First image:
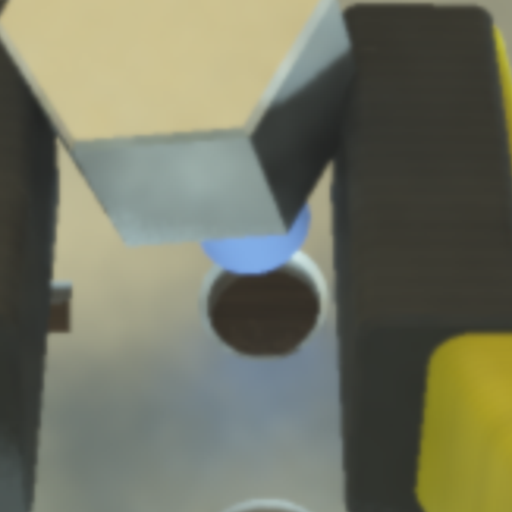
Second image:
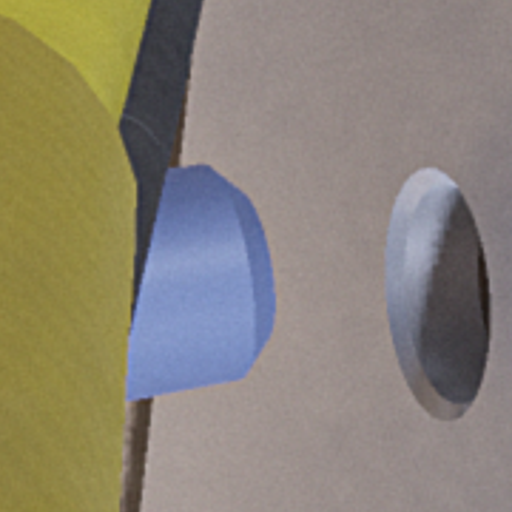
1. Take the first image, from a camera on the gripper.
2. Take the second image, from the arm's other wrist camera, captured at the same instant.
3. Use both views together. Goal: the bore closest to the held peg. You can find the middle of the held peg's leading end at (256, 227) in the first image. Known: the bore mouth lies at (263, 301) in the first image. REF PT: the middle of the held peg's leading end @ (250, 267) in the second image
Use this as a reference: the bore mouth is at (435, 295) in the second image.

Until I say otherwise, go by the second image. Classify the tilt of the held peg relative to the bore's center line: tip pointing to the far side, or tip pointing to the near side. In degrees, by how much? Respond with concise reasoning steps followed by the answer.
Tip at (250, 267)
10 mm back along its center line: (6, 308)
If it were straight, that would be at (6, 286)
The difference has a component of 3.7 px to the far side
At about 5.96 px/mm, that's 3.7 / 5.96 = 0.6 mm
Its rear end leans asin(0.6 / 10) = 3° that way, so its tip points to the near side
Answer: near side, 3°

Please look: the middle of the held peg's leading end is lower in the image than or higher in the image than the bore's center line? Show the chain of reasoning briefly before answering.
Tip at (250, 267), bore at (435, 295)
Gap along the axis ≈ 6.9 mm
Pushed straight in, it lands at (406, 254)
Its miss has a component of 42.7 px toward the top of the picture
Scale that way ≈ 24.16 px/mm
Offset = 42.7 / 24.16 = 1.8 mm
Answer: higher

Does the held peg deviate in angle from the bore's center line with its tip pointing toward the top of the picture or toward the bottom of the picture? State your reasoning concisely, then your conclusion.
Tip at (250, 267)
10 mm back along its center line: (6, 308)
If it were straight, that would be at (6, 286)
The difference has a component of 22.0 px toward the bottom of the picture
At about 25.7 px/mm, that's 22.0 / 25.7 = 0.9 mm
Its rear end leans asin(0.9 / 10) = 5° that way, so its tip points toward the top of the picture
Answer: up

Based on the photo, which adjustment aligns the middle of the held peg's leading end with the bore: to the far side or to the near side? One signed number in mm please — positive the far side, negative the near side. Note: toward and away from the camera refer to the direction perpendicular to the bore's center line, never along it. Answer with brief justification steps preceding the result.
The second image: tip at (250, 267), bore at (435, 295)
The first image: tip at (256, 227), bore at (263, 301)
Let g be the gap along the axis, d the offset away from the second image's camera, and s the offset downward in the second image
s ≈ -1.8 mm
In the second image it looks 7.4 mm out along the axis: 0.91 g + 0.41 d = 7.4
In the first image it looks 5.6 mm out along the axis: 0.4 g + 0.83 d - 0.38 s = 5.6
Solving: g = 7.0 mm, d = 2.6 mm
Answer: -2.6
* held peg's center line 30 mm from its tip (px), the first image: (171, 29)
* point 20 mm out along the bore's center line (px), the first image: (242, 189)
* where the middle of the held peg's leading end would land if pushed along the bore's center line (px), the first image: (263, 264)
